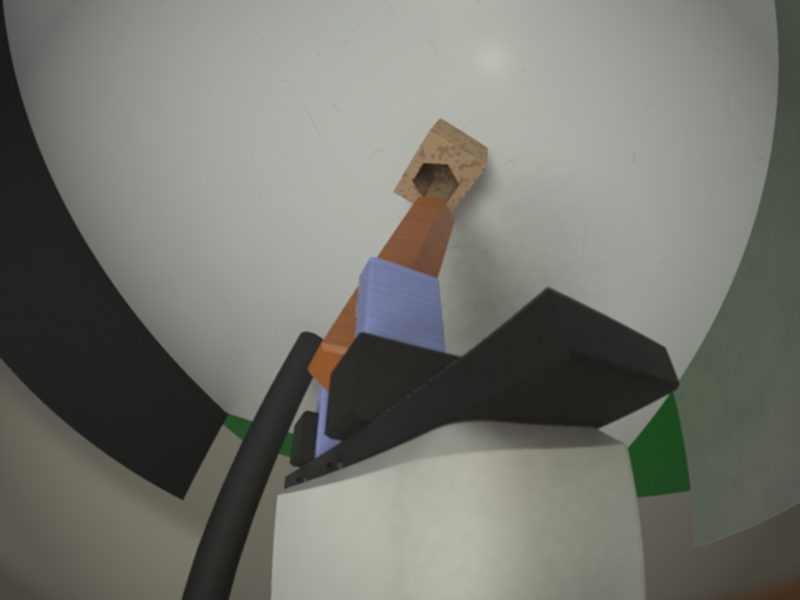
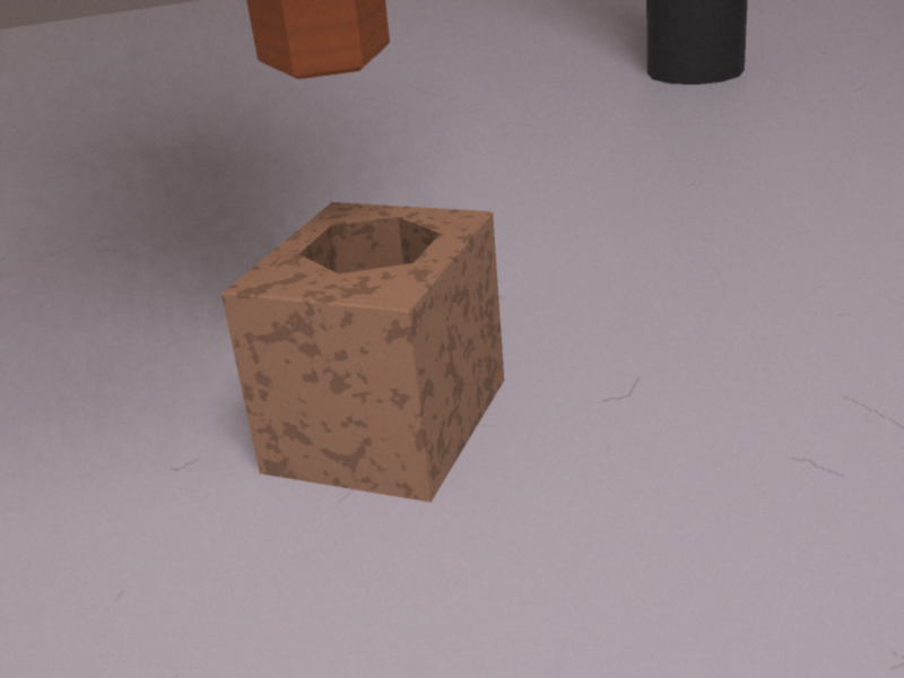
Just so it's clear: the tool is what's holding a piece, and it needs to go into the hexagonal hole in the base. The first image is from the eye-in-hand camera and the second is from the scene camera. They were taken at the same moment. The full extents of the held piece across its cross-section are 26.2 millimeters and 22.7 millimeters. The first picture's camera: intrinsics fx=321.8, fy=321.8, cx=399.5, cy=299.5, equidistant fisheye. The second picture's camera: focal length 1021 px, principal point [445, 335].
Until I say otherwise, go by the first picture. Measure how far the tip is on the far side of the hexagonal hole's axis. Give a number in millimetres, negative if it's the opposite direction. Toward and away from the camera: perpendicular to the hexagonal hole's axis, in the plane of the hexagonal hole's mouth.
2.2
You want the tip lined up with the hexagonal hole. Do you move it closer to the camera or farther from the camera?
closer
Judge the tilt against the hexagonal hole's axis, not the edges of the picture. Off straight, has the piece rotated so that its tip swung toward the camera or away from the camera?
Away from the camera
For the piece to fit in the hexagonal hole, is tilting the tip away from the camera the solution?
No
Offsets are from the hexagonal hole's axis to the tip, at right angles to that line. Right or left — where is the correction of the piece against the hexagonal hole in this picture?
Left
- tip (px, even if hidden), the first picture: [430, 217]
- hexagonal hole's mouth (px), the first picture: [435, 182]
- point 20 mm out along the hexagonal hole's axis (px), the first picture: [430, 195]
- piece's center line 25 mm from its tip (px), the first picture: [421, 235]
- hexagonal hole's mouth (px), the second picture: [369, 243]
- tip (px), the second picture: [325, 56]
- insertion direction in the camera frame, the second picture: [0.09, 0.88, 0.47]
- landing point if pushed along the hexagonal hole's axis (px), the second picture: [350, 239]
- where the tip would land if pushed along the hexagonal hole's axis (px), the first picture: [441, 188]
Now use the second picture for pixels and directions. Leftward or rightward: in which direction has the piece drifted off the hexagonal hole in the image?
Leftward
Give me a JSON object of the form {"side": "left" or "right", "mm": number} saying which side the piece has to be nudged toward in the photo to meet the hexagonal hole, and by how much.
{"side": "right", "mm": 3.9}
